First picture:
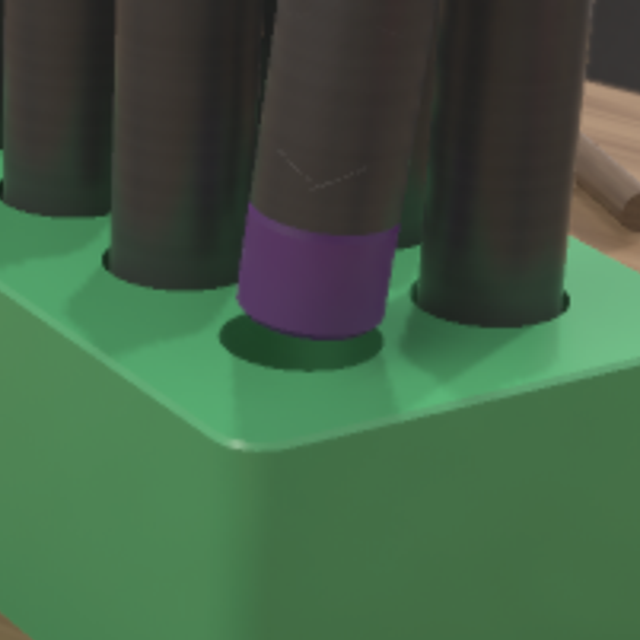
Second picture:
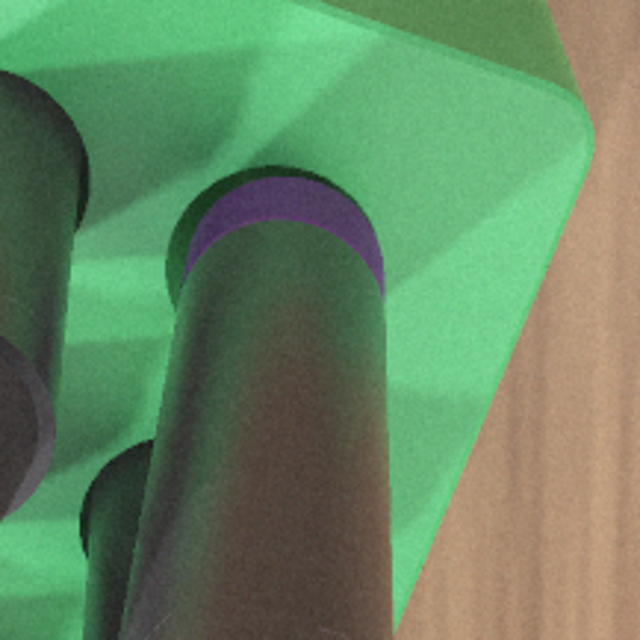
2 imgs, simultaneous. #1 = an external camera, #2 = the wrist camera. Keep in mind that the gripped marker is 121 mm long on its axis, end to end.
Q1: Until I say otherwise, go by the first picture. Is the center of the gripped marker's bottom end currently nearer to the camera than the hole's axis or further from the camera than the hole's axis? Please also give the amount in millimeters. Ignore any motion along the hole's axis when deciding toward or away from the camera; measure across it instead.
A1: nearer, 1 mm
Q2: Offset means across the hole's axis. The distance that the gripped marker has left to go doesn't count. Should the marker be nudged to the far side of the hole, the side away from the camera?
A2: Yes
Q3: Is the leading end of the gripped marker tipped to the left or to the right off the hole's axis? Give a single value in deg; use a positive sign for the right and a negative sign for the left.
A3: -5
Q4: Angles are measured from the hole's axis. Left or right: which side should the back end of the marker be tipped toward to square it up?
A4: Left
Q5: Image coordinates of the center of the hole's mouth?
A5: (301, 338)
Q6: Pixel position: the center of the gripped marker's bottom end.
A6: (308, 314)
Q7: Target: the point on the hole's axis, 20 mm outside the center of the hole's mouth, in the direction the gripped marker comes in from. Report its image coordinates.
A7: (311, 159)
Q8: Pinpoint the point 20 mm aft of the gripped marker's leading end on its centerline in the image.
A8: (336, 134)
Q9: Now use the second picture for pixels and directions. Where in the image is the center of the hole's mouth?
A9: (274, 271)
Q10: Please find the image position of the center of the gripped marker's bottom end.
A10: (285, 270)
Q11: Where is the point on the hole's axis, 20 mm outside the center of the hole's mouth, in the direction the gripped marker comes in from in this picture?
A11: (281, 373)
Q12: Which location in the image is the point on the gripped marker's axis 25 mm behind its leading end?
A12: (277, 382)
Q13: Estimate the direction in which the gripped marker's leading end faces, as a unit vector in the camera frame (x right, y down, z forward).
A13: [0.00, -0.52, 0.86]
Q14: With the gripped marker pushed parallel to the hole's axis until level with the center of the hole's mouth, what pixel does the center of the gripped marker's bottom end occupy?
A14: (284, 254)
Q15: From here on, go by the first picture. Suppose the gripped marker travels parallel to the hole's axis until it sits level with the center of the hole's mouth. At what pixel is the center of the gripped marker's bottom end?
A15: (307, 344)
